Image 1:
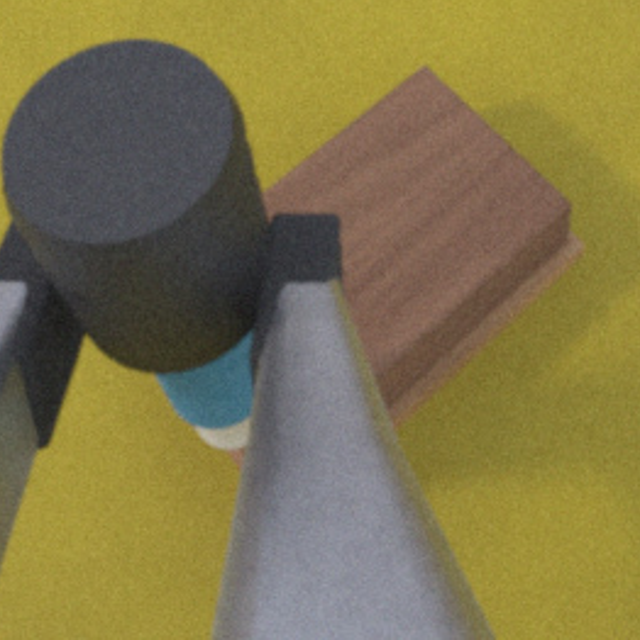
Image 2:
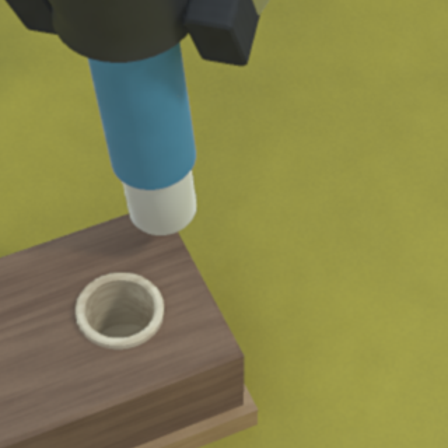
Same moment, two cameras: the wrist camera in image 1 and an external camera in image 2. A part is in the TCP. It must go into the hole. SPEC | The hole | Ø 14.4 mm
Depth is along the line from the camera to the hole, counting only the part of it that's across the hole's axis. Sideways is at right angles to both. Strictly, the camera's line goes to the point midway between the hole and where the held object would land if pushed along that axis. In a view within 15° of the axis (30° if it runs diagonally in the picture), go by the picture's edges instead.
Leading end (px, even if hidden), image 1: x=233, y=405
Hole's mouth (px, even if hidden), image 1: x=268, y=300
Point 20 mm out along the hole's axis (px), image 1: x=248, y=259
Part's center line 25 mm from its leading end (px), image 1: x=212, y=355
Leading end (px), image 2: x=163, y=209
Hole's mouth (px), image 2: x=119, y=307
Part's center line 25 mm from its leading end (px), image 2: x=148, y=129
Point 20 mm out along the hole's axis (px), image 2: x=112, y=248
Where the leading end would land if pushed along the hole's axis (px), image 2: x=164, y=233
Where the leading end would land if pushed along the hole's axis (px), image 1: x=243, y=418
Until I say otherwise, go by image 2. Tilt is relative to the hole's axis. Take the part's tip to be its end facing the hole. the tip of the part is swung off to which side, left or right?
right
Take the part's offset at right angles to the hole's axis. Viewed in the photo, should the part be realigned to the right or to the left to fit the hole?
Left
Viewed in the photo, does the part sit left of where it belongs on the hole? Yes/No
No
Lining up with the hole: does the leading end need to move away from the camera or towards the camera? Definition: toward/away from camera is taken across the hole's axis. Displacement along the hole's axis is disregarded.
Towards
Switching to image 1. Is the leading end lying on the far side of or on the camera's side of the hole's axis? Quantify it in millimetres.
15 mm to the camera's side
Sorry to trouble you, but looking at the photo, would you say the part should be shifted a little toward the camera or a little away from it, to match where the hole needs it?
away
